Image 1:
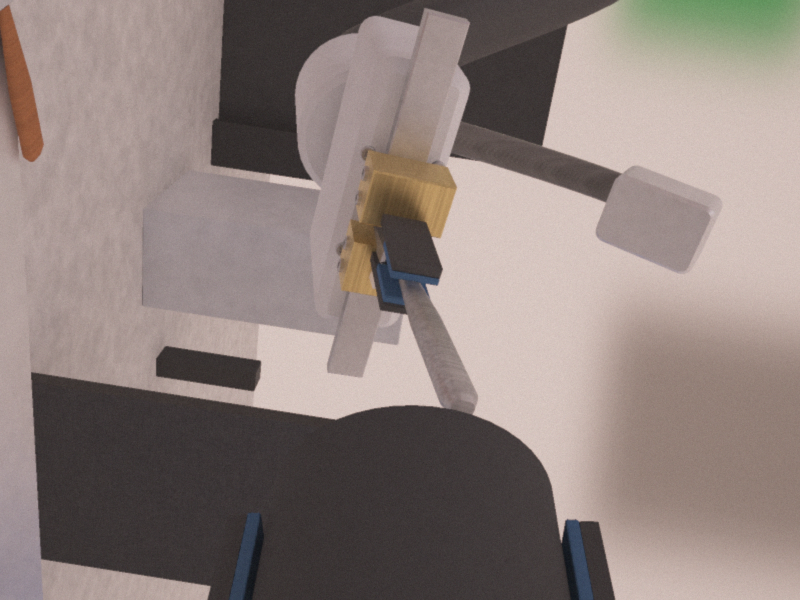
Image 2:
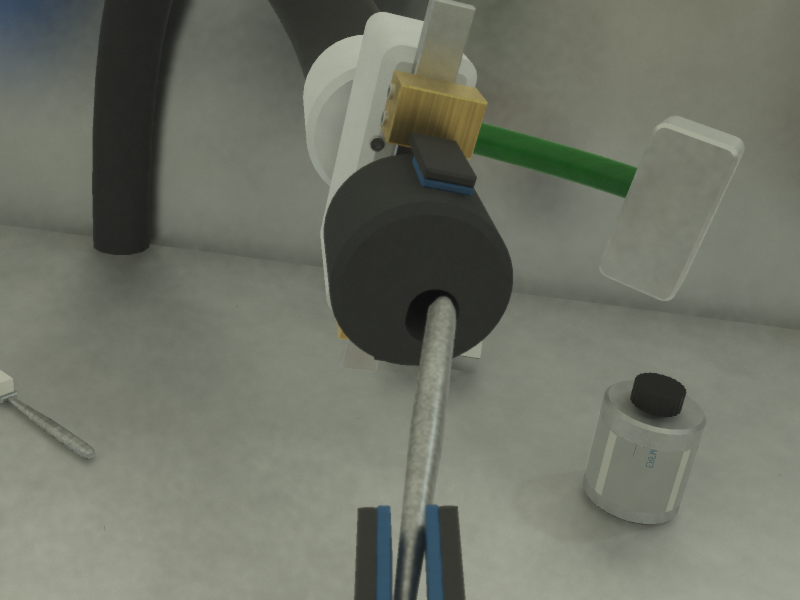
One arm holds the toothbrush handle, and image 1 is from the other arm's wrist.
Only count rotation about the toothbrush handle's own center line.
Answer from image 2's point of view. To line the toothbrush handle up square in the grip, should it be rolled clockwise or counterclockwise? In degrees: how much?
5° clockwise
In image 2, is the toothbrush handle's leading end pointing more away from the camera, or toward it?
away
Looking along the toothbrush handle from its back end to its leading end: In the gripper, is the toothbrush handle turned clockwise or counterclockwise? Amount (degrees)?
5° counterclockwise
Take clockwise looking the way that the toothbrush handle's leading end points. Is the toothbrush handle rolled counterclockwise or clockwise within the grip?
counterclockwise
